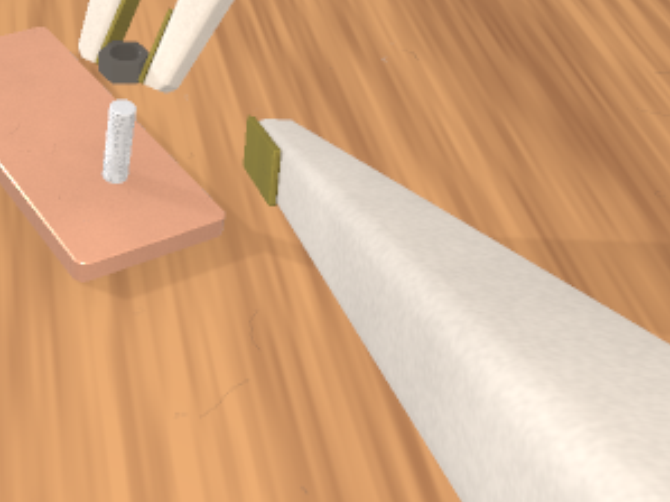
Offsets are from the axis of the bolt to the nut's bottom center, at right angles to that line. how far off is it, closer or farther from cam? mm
farther, 3 mm
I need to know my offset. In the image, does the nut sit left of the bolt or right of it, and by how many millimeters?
Left of it, 1 mm
